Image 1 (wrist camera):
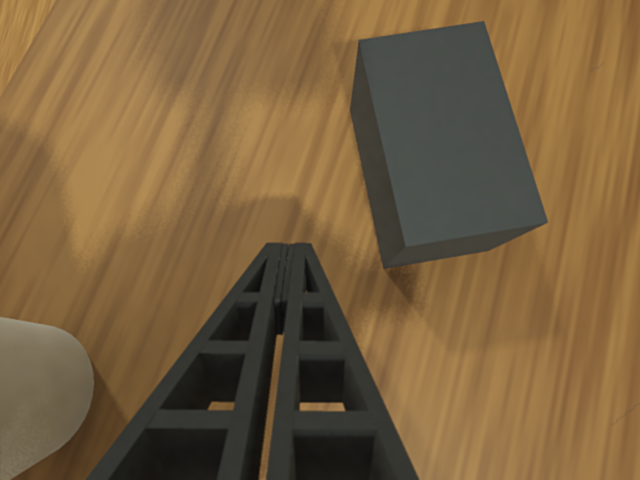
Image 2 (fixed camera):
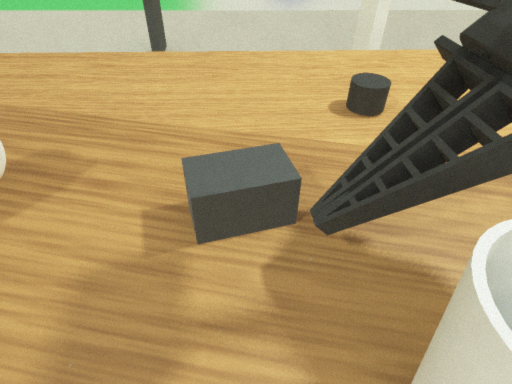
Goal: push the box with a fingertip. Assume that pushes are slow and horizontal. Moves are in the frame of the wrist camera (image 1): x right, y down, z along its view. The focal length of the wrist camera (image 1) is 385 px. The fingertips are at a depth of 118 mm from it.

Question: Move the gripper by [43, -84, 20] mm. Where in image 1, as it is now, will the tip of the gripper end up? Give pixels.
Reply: [413, 20]

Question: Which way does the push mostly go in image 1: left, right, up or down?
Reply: up

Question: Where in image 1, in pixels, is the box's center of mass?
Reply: [429, 155]

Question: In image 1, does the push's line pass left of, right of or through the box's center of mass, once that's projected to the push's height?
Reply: Left of it

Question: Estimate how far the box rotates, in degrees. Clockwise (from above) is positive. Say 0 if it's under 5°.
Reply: 25
